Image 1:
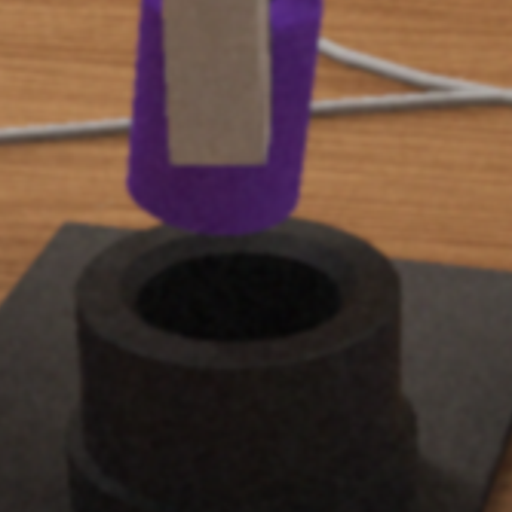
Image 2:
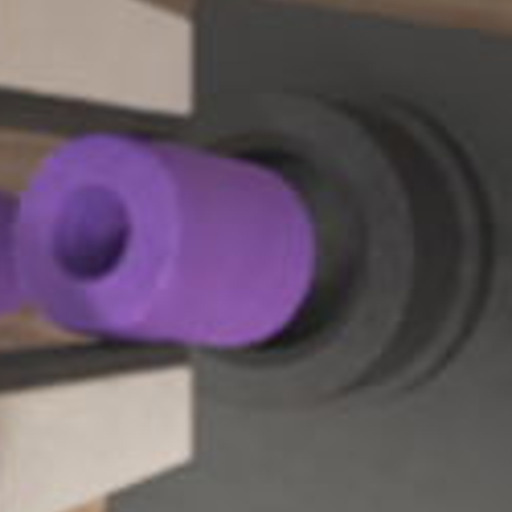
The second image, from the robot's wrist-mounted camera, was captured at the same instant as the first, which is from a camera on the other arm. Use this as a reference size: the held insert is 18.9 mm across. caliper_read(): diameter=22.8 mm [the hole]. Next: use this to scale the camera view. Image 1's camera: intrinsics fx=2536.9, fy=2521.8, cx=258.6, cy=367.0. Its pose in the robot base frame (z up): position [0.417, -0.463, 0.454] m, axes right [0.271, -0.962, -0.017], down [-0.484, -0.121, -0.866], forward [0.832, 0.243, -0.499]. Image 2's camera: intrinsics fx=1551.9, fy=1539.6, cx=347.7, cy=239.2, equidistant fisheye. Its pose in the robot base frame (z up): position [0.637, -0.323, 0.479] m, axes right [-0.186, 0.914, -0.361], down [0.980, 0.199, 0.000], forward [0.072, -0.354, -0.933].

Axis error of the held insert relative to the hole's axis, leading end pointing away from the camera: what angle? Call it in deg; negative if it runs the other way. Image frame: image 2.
-7
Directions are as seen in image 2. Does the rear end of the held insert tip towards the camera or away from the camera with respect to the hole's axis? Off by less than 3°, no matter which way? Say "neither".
Away
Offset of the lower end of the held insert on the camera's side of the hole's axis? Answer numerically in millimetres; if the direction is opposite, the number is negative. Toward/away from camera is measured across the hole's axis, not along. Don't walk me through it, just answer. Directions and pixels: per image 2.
2.5
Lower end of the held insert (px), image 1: (212, 187)
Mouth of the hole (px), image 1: (238, 283)
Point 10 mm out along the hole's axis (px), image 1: (236, 202)
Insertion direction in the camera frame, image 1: [0.02, 0.87, 0.50]
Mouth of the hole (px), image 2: (257, 249)
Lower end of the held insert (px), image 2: (232, 254)
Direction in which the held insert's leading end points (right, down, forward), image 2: [0.47, 0.09, 0.88]
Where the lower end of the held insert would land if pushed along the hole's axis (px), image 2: (278, 253)
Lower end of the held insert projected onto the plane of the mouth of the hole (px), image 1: (215, 281)
